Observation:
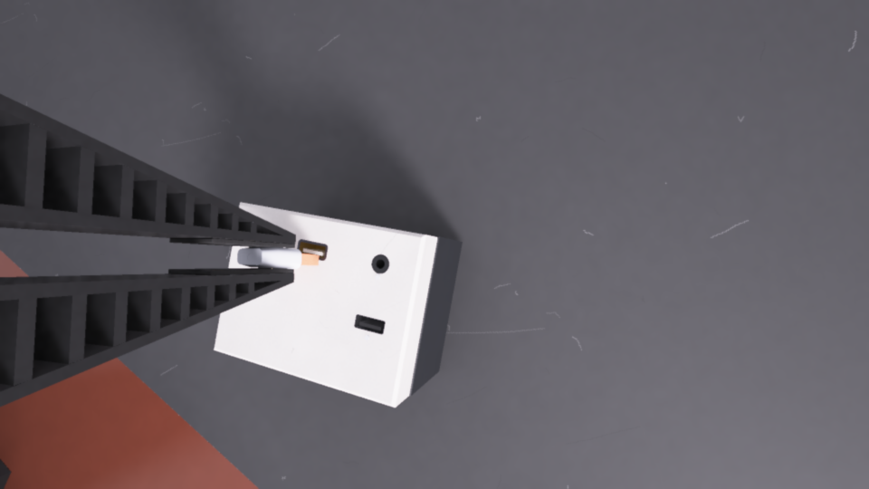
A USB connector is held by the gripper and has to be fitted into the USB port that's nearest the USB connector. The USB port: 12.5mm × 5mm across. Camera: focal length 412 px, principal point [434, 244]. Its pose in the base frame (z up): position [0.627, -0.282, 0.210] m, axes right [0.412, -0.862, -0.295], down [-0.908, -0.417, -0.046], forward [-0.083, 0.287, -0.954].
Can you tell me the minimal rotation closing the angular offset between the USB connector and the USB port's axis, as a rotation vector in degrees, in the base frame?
[6, 1, 0]
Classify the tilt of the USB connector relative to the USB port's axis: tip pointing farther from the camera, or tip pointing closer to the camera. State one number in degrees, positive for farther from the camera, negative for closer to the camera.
-5
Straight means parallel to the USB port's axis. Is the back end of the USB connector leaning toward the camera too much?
No
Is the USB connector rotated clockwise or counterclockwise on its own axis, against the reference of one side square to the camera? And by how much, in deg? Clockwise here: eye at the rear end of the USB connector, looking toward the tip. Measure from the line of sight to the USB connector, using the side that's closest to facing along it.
2° counterclockwise
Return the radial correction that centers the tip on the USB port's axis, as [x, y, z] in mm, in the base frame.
[4.6, 0.3, 0.0]
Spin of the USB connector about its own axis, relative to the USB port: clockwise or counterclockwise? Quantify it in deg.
9° counterclockwise
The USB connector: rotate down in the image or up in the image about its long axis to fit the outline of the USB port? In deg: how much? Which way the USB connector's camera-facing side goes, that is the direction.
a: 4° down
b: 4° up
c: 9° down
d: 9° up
c
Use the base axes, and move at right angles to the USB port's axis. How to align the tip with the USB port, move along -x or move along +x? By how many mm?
4.6 mm +x
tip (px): [307, 260]
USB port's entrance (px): [312, 249]
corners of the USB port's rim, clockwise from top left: [300, 241], [326, 246], [323, 258], [298, 253]
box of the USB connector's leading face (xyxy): [295, 254, 319, 265]
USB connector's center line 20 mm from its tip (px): [271, 257]
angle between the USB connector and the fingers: 6°
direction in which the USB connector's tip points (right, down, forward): [0.38, 0.08, 0.92]
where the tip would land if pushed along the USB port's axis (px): [308, 260]
